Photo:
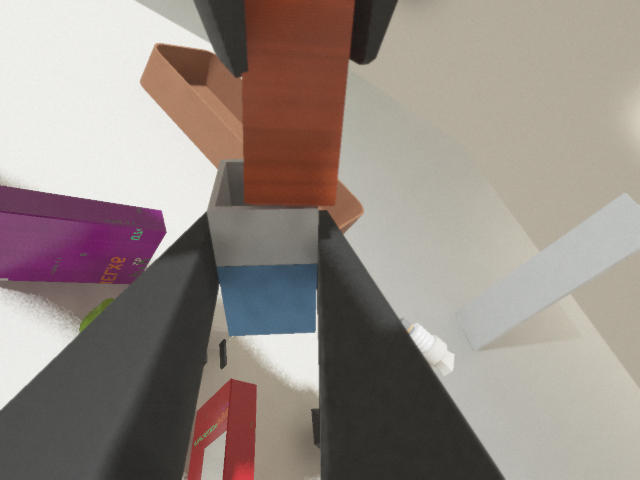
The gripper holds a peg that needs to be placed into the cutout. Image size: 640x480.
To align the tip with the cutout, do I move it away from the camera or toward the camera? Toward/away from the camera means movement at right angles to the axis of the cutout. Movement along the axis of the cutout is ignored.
away
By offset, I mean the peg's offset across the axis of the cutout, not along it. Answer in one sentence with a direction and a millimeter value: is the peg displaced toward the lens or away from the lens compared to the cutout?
It is displaced 8.6 mm toward the lens.
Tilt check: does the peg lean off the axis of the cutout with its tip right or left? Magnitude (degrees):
left, 4 degrees
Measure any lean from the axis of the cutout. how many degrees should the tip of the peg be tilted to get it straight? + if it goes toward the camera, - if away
-9°
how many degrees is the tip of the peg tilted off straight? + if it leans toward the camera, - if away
+9°
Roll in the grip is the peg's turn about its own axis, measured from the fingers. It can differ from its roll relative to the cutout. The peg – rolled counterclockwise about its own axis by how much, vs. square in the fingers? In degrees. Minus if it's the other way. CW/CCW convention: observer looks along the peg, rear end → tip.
-17
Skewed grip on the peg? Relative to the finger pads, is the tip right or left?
left
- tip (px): (288, 189)
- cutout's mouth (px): (265, 181)
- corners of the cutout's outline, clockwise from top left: (225, 162), (306, 161), (311, 204), (214, 206)
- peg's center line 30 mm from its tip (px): (292, 52)
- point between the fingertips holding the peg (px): (294, 62)
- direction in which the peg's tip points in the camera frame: [-0.07, 0.88, 0.47]
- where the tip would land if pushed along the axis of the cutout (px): (288, 198)
